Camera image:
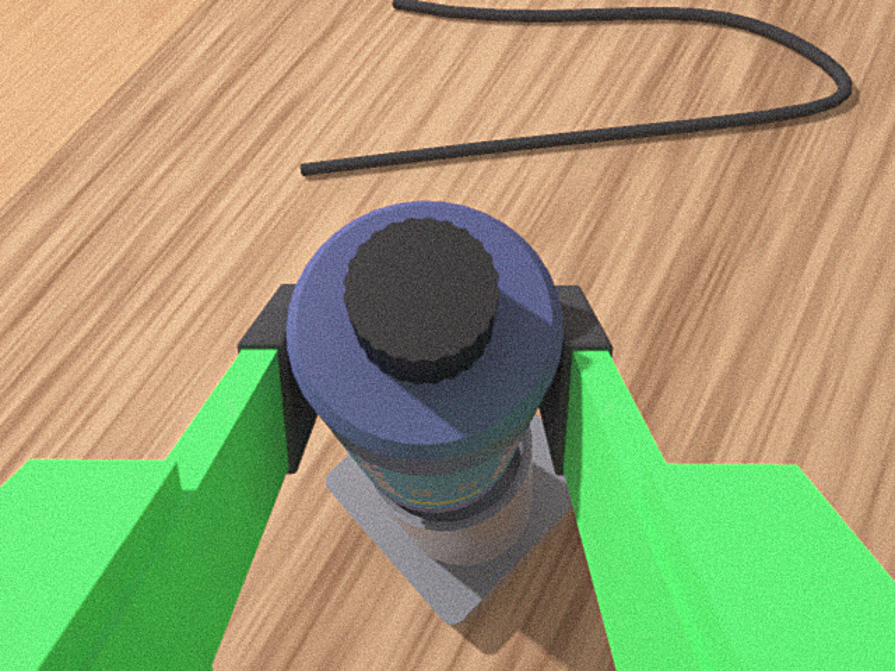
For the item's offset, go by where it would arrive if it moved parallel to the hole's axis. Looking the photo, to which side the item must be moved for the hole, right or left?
Right
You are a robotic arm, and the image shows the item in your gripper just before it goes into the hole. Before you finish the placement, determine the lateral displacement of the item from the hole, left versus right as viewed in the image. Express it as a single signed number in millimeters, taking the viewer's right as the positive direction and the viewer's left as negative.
-2 mm
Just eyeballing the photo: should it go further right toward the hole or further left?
It should go further right.
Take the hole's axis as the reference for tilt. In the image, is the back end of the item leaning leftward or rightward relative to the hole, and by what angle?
Rightward, 3.2°
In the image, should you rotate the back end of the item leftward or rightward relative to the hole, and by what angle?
Leftward, 3.2°
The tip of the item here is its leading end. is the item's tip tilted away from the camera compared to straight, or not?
yes
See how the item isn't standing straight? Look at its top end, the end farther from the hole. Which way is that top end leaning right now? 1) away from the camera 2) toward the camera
2
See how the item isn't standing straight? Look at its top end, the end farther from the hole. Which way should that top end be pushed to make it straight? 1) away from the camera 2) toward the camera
1
